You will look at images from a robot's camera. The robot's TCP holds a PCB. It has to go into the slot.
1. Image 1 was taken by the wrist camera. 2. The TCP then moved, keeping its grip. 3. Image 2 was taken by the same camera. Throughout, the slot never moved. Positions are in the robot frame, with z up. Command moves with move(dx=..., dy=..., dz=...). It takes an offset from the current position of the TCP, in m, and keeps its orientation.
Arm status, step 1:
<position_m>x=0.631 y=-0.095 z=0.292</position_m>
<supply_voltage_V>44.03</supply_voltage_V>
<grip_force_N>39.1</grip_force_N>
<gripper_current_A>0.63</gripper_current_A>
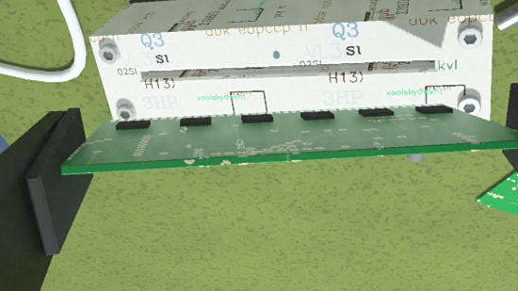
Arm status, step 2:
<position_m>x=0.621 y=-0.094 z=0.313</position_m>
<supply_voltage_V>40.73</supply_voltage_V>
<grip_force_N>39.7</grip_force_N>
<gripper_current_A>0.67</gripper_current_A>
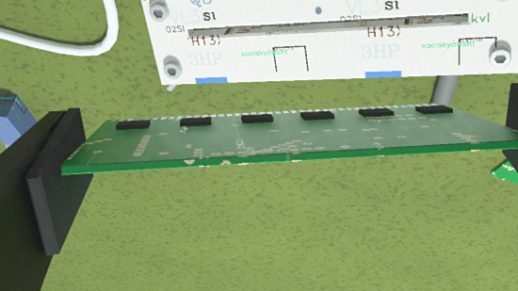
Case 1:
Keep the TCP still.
move(dx=0.000, dy=0.000, dz=0.000)
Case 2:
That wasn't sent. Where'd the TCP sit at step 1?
x=0.631 y=-0.095 z=0.292
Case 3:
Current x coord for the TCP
0.621
